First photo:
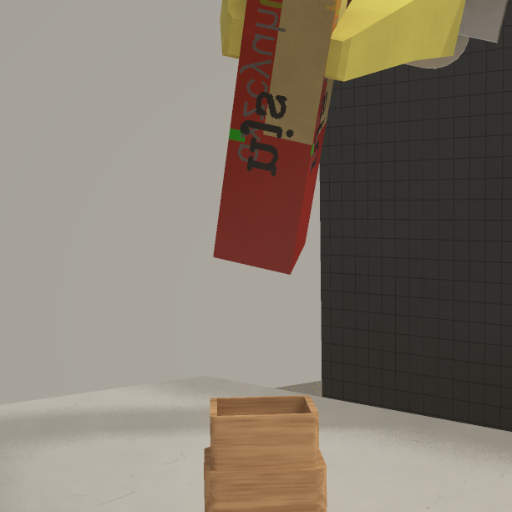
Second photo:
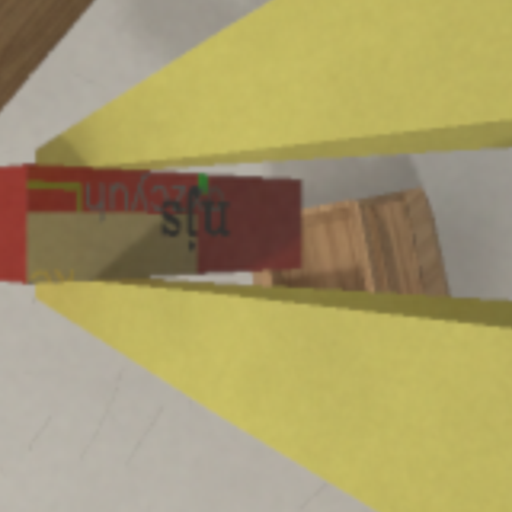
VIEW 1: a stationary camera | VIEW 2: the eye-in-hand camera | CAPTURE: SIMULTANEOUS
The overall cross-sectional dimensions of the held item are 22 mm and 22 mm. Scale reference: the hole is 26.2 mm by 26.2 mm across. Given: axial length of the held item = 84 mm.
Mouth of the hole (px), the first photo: (262,405)
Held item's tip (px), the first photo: (260,250)
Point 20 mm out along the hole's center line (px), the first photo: (261,337)
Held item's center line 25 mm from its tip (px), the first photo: (272,168)
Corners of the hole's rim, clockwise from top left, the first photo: (216,398), (303,396), (311,413), (217,415)
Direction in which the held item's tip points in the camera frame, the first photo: [-0.17, 0.87, 0.47]
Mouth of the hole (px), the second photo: (313,256)
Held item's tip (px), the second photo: (264,224)
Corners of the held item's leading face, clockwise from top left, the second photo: (230,182), (302,179), (302,268), (230,265)
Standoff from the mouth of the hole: 45 mm
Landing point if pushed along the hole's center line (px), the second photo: (307,257)
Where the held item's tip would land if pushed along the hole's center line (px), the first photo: (262,406)

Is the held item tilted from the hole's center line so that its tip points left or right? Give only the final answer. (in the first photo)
Left

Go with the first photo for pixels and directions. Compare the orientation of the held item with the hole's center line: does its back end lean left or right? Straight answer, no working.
Right

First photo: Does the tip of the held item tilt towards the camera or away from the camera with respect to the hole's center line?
Away

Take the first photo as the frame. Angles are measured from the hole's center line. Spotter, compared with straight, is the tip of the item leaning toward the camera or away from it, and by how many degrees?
Away from the camera, 23°

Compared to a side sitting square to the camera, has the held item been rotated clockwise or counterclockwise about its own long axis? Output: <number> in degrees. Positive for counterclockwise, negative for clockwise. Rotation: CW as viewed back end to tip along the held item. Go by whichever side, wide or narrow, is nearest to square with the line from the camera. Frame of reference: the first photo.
-9

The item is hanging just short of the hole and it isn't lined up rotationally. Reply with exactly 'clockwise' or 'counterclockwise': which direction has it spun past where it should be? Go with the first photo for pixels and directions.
clockwise

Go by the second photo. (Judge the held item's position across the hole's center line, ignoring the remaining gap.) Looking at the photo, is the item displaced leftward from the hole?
Yes

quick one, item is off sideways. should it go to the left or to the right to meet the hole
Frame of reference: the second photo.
to the right
